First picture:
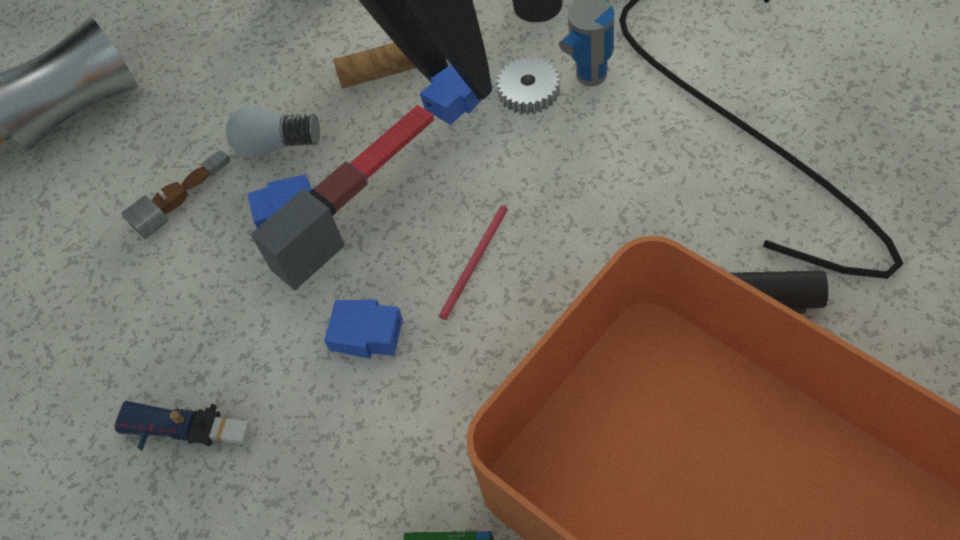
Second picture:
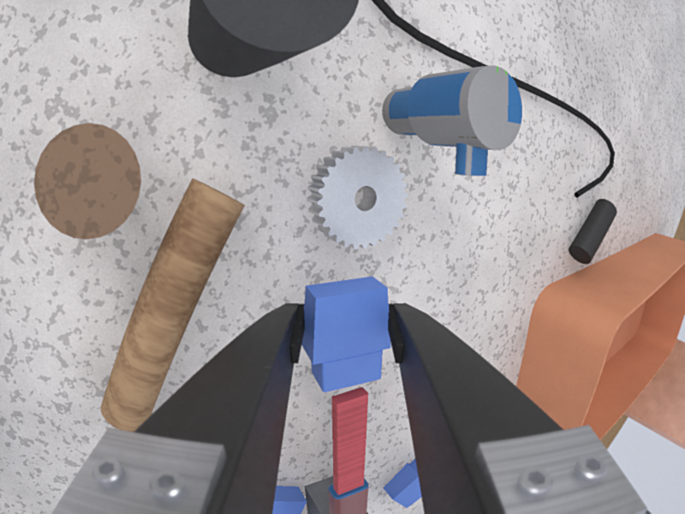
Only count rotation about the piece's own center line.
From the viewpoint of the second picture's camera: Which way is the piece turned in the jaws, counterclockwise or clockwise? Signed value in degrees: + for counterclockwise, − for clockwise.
21
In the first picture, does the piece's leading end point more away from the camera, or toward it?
toward
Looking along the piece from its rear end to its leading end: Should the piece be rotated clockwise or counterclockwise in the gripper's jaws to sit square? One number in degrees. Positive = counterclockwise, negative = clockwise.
-21
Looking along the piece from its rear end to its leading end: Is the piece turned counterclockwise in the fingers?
yes
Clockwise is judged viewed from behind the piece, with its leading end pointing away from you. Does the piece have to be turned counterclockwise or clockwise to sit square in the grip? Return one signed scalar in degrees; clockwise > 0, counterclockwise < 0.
21
